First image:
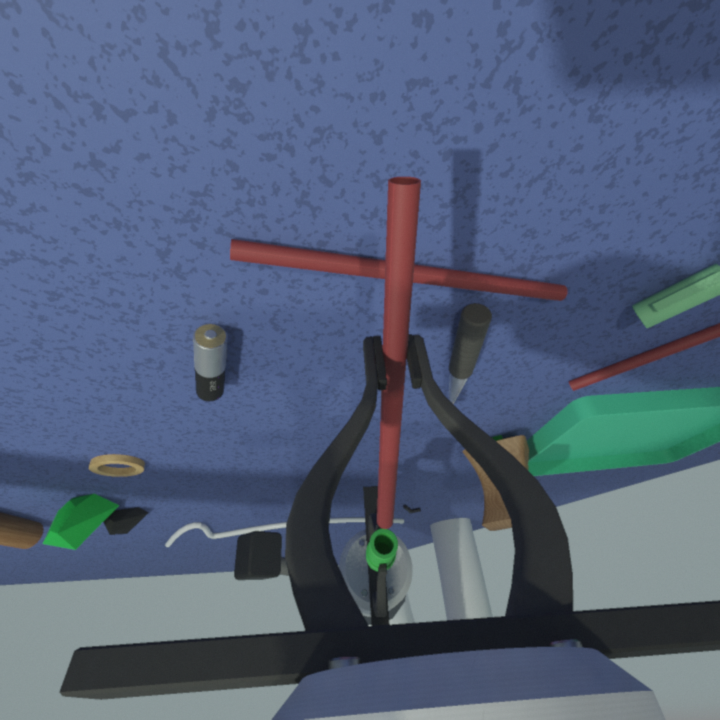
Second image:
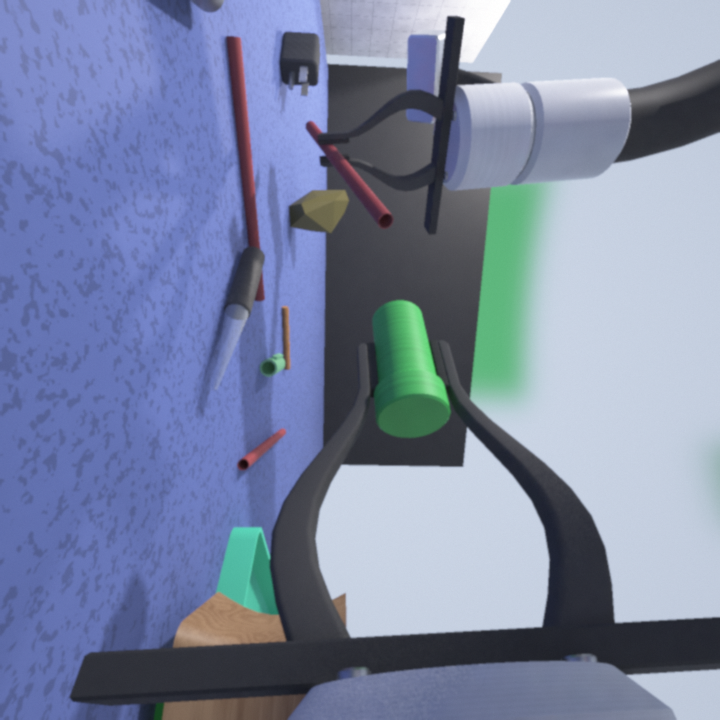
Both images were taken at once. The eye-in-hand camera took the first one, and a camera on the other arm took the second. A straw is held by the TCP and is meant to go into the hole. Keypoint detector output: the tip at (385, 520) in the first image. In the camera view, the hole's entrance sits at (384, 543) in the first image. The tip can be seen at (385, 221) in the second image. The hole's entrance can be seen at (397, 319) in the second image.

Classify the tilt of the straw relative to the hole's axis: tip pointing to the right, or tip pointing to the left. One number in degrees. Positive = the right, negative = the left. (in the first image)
+1

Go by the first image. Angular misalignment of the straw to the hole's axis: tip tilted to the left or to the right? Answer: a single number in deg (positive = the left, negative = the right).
-1

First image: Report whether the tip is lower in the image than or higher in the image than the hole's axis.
lower

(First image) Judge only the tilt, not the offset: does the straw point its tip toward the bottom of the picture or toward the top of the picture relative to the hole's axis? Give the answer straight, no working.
down

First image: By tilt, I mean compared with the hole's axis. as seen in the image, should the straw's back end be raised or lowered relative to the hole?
it should be lowered.

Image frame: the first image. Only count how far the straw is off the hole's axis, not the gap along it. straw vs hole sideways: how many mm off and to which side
3.3 mm, left

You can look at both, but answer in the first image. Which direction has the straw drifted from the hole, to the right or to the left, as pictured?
It has drifted to the left.
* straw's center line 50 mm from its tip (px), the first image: (389, 451)
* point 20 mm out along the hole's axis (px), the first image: (386, 536)
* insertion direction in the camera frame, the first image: [-0.01, 0.59, 0.81]
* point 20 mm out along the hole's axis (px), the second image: (391, 284)
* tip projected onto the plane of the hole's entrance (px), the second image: (402, 311)
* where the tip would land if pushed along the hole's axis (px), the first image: (378, 546)
